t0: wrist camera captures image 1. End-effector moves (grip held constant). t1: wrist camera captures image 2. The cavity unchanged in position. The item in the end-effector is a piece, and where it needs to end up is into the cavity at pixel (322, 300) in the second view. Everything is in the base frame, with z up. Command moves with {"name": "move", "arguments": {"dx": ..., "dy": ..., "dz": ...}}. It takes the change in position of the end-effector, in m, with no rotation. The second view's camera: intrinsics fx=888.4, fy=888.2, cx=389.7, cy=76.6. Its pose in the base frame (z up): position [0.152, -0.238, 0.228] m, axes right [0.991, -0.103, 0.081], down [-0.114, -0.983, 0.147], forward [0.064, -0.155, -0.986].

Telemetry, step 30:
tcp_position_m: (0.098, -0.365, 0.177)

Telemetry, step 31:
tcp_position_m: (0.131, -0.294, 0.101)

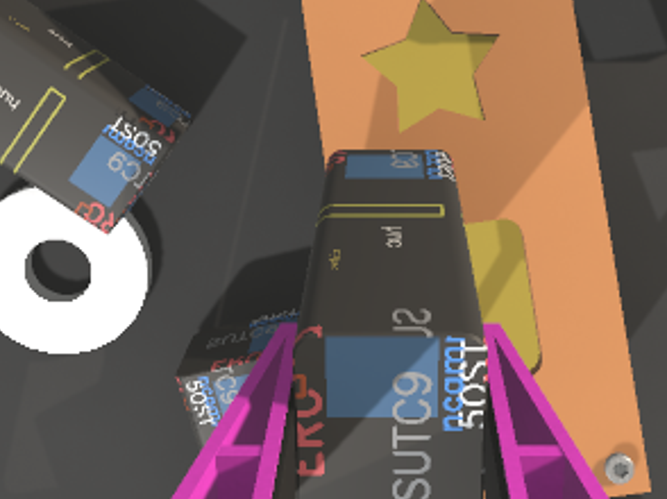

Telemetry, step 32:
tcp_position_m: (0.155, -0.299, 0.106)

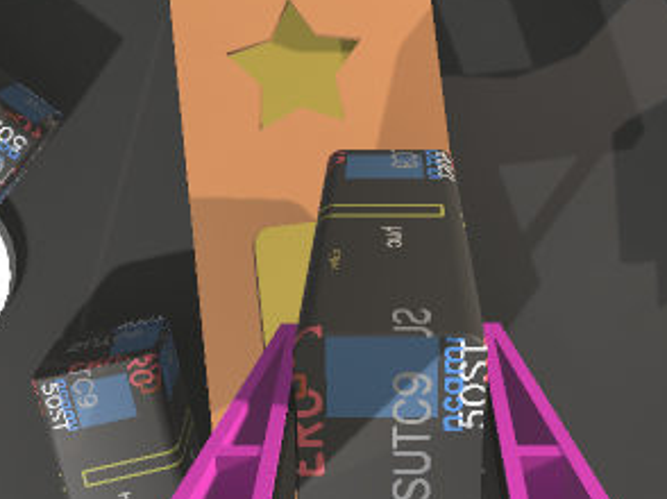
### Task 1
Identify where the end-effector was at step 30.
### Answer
(0.098, -0.365, 0.177)
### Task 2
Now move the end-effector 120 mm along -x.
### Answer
{"name": "move", "arguments": {"dx": -0.120, "dy": 0.000, "dz": 0.000}}
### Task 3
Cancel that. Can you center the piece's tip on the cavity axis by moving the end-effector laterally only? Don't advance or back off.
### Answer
{"name": "move", "arguments": {"dx": -0.015, "dy": -0.014, "dz": 0.004}}
